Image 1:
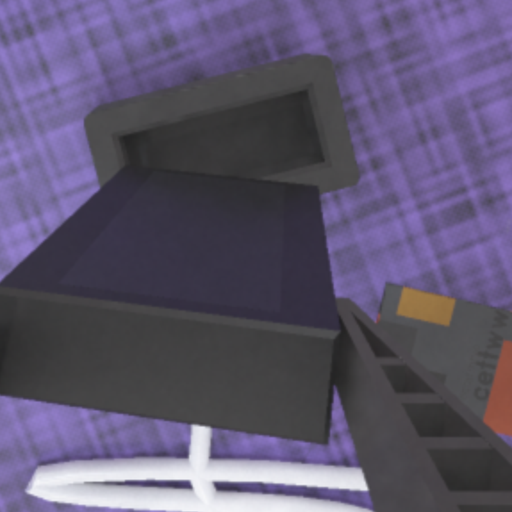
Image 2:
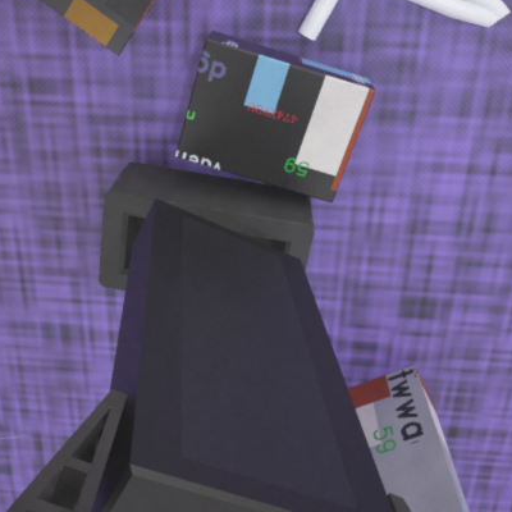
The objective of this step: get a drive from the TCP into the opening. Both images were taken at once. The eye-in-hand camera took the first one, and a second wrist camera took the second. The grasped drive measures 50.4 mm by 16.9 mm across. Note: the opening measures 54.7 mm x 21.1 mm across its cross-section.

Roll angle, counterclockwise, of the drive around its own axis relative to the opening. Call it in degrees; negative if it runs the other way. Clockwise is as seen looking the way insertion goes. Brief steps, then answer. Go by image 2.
Across its leading end, its midline runs from [146, 220] to [284, 277]
Matched to the opening, that would run from [140, 242] to [293, 256]
So it's rolled about 19° clockwise
=> -19
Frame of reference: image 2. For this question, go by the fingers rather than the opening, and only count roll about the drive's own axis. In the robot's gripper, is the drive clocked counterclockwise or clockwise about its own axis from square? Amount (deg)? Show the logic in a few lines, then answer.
Across its leading end, its midline runs from [146, 220] to [284, 277]
Square in the fingers, that would run from [144, 225] to [287, 272]
So it's rolled about 4° clockwise
=> Clockwise, 4 degrees
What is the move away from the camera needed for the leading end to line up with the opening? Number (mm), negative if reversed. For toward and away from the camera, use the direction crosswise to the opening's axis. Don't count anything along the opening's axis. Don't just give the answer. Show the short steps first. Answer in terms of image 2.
Leading end at [218, 249], opening at [202, 257]
Gap along the axis ≈ 14.7 mm
Pushed straight in, it lands at [222, 229]
Its miss has a component of 31.7 px toward the camera
Scale that way ≈ 2.59 px/mm
Offset = 31.7 / 2.59 = 12.2 mm
=> 12.2
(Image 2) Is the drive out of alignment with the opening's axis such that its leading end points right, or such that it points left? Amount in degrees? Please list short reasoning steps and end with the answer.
Leading end at [218, 249]
50 mm back along its center line: [230, 353]
If it were straight, that would be at [197, 349]
The difference has a component of 33.0 px right
At about 4.22 px/mm, that's 33.0 / 4.22 = 7.8 mm
Its tail end leans asin(7.8 / 50) = 9° that way, so its leading end points left
=> Left, 9 degrees
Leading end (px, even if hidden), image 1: [217, 206]
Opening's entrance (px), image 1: [222, 150]
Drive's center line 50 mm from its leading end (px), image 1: [195, 264]
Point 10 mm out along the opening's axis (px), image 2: [199, 272]
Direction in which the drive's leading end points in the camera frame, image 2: [-0.09, -0.40, 0.91]
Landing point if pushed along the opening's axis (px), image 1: [214, 195]
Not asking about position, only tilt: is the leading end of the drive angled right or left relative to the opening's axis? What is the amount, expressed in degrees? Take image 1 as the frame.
Right, 9 degrees
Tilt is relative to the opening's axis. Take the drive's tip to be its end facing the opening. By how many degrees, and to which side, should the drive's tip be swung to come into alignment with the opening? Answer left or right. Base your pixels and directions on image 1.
9 degrees, left
